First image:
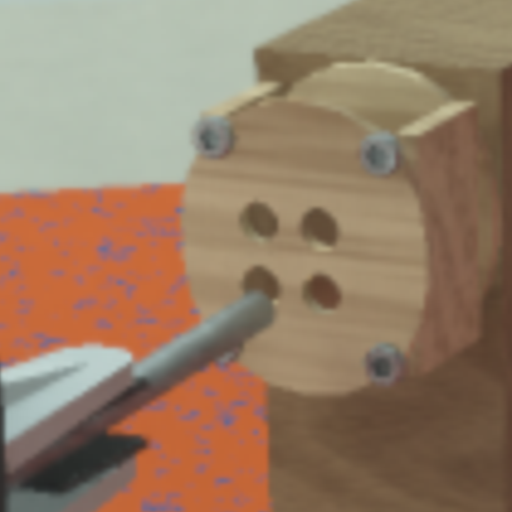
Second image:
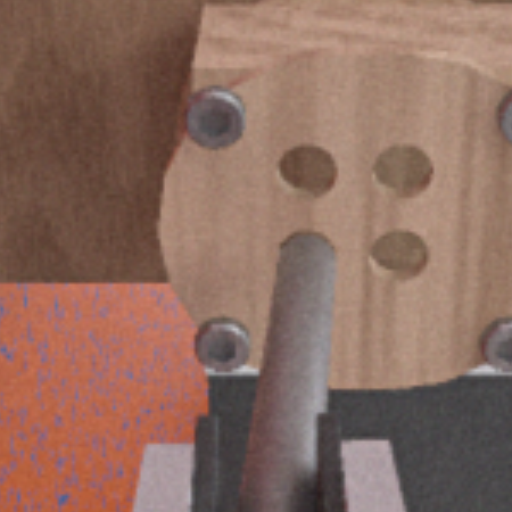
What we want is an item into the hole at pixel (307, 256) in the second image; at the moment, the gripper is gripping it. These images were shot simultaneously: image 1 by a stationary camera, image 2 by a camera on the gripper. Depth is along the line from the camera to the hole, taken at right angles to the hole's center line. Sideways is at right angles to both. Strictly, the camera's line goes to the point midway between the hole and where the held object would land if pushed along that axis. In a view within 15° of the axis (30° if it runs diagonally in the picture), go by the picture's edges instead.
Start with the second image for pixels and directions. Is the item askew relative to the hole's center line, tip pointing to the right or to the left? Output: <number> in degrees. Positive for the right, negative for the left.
3

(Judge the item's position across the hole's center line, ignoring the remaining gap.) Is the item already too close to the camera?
Yes

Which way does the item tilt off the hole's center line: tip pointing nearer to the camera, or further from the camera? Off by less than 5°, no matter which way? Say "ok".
ok

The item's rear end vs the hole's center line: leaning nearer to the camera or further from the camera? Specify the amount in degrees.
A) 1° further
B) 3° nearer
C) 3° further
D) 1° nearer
B
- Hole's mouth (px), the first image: (321, 294)
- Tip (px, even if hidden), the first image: (260, 309)
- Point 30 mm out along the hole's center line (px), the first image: (206, 363)
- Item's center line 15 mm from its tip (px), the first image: (197, 348)
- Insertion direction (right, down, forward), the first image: [0.46, -0.35, 0.81]
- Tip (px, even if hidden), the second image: (307, 259)
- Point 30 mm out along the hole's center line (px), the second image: (309, 451)
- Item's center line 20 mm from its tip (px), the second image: (293, 378)
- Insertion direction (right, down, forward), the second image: [0.02, -0.48, 0.88]
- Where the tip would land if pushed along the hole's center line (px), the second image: (306, 215)
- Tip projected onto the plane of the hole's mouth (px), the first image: (291, 290)
